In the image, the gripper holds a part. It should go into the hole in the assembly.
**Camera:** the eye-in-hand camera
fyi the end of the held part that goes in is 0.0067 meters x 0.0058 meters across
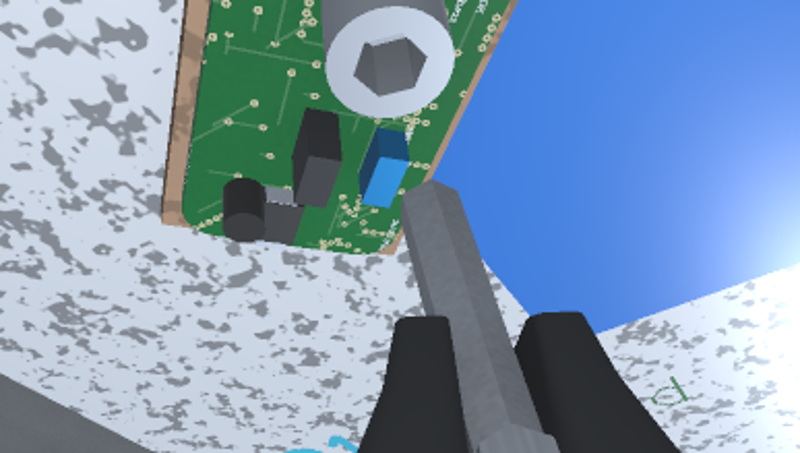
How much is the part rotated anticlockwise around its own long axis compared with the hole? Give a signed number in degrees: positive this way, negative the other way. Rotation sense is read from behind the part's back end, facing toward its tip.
15

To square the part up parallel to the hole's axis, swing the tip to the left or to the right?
Right

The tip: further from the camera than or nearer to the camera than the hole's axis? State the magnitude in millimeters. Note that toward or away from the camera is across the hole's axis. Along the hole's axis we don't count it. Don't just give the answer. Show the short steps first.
Tip at [427, 203], hole at [390, 66]
Gap along the axis ≈ 8.4 mm
Pushed straight in, it lands at [418, 147]
Its miss has a component of 84.9 px further from the camera
Scale that way ≈ 7.74 px/mm
Offset = 84.9 / 7.74 = 11.0 mm
Answer: Further, 11.0 mm

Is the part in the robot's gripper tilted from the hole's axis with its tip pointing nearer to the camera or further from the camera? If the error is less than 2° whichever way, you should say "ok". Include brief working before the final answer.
If it were straight, the part would be seen about 47° from end-on
It's seen about 37° from end-on
Its back end leans 47 - 37 = 10° nearer to the camera, so its tip points further from the camera
Answer: Further

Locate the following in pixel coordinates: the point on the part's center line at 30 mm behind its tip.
[496, 424]

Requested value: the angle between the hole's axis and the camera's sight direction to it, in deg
38°

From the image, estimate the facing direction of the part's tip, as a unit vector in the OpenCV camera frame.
[-0.12, -0.75, 0.65]
